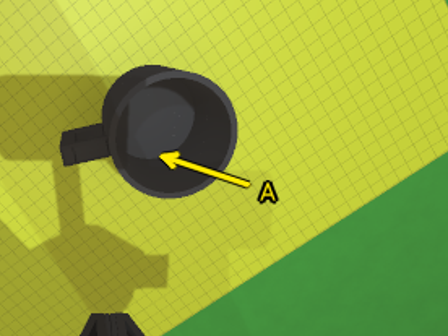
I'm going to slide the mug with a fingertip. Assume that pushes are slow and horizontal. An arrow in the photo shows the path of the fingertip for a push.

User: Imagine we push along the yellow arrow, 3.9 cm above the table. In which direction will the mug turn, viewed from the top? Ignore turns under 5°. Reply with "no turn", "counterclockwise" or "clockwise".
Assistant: clockwise
